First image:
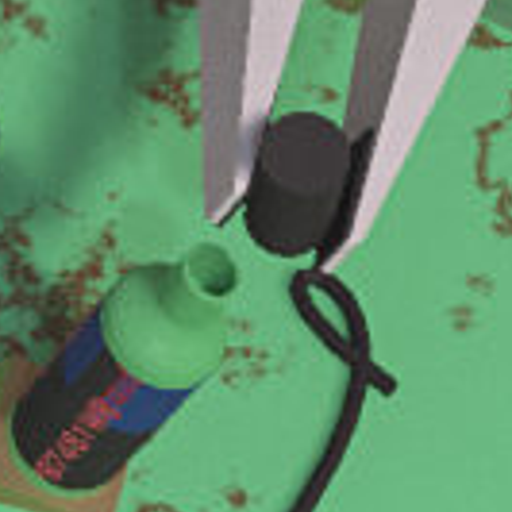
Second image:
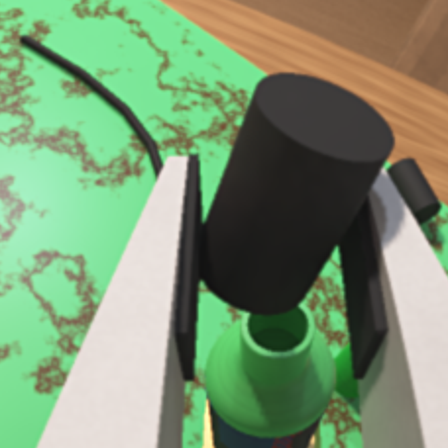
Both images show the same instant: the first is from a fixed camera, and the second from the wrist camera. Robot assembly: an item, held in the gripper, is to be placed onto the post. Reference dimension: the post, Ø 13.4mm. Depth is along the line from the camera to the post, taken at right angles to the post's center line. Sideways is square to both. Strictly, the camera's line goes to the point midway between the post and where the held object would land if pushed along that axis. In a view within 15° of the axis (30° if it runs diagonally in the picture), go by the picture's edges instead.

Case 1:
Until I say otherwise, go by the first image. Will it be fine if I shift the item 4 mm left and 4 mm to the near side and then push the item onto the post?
No. Swing the item's tail end 12.3° right and 15.3° to the far side, pivoting on its leading end. Then make that move, and push it straight on.
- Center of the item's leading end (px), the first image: [286, 218]
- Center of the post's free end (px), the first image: [212, 271]
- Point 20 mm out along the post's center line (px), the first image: [255, 222]
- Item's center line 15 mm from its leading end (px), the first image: [296, 182]
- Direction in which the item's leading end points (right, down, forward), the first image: [-0.04, 0.27, 0.96]
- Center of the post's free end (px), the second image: [278, 324]
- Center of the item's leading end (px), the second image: [252, 267]
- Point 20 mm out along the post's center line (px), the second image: [286, 263]
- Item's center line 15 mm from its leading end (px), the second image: [290, 190]
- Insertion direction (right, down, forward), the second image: [0.02, 0.73, 0.68]
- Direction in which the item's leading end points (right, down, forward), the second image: [-0.28, 0.80, 0.53]
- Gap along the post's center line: 22 mm
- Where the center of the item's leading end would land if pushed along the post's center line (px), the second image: [248, 336]
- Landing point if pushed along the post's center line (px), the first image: [237, 272]

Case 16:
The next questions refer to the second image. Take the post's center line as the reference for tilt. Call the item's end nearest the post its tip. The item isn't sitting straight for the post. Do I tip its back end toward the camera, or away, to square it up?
Toward

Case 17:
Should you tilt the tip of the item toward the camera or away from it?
away
